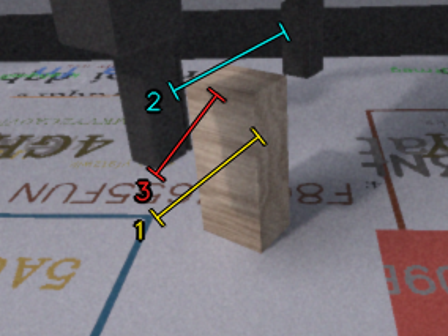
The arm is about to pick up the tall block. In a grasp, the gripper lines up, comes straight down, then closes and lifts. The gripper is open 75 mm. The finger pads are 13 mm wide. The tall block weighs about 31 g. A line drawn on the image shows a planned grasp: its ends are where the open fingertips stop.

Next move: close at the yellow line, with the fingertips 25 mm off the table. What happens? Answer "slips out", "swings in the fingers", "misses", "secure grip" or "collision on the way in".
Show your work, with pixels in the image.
Open fingertips: (157, 217) and (258, 136)
Way in: clear.
The fingers overlap it by 46 mm from their tips.
Width at the pads: 22 mm
Once gripped, the pads press on it head-on.
Weight: about 31 g
Center of mass: (242, 158), 14 mm horizontally from the middle of where it's gripped
The pads can hold that.
Answer: secure grip
